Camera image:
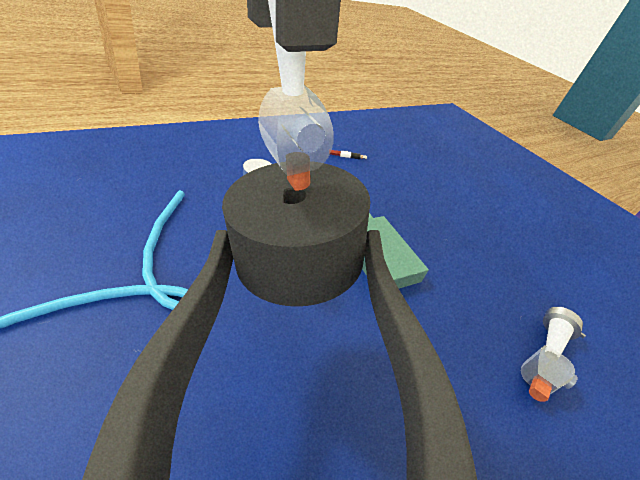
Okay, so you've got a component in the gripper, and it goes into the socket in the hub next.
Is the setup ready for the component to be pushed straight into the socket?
No. Turn the component 23.9° clockwise, as seen from its back end. Move the component 3 mm to the left and 3 mm nearer to the camera. Then guide it straight in.
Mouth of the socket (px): (292, 195)
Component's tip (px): (297, 183)
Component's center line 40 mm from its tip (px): (292, 83)
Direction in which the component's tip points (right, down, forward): [0.00, 0.74, 0.67]
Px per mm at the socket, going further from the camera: 1.4
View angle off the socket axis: 56.0°
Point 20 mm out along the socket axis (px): (289, 151)
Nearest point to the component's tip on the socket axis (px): (291, 187)
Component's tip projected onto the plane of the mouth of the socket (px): (298, 191)
